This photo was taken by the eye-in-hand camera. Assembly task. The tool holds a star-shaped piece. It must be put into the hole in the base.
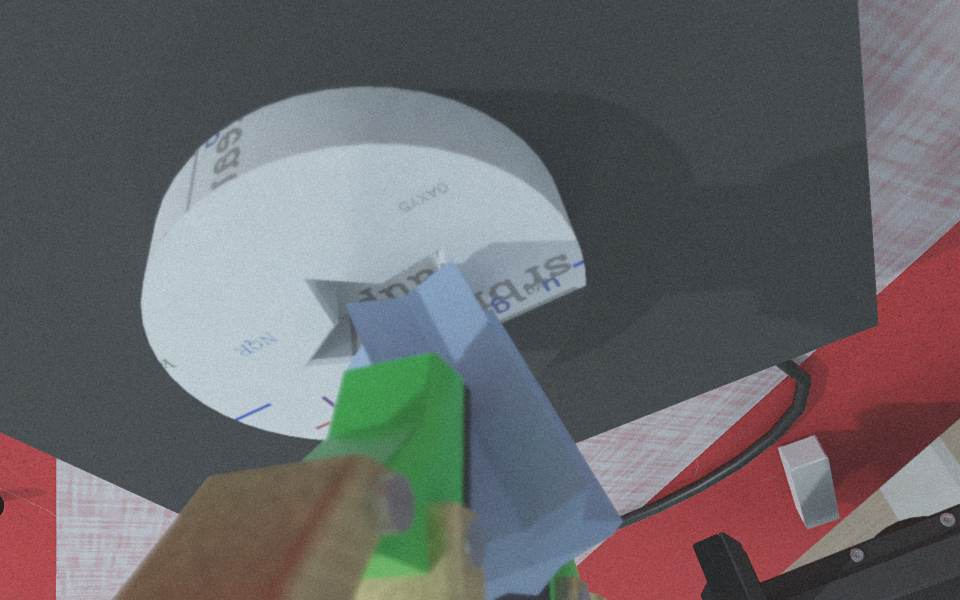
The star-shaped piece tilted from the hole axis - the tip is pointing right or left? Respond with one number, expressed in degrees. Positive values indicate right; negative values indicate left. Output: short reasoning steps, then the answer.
Tip at [411, 323]
30 mm back along its center line: [494, 488]
If it were straight, that would be at [436, 504]
The difference has a component of 59.3 px right
At about 7.93 px/mm, that's 59.3 / 7.93 = 7.5 mm
Its back end leans asin(7.5 / 30) = 14° that way, so its tip points left
Answer: -14

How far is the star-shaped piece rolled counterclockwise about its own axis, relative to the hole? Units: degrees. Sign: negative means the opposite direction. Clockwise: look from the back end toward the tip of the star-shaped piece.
-1

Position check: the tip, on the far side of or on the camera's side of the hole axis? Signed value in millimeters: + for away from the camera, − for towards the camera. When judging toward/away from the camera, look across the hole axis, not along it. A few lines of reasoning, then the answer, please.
Tip at [411, 323], hole at [395, 324]
Gap along the axis ≈ 4.0 mm
Pushed straight in, it lands at [408, 303]
Its miss has a component of 18.3 px towards the camera
Scale that way ≈ 4.14 px/mm
Offset = 18.3 / 4.14 = 4.4 mm
Answer: -4.4

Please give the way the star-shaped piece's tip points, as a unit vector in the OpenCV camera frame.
[-0.40, -0.67, 0.62]

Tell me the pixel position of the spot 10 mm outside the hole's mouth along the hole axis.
[401, 373]

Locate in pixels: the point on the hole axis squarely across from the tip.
[397, 343]
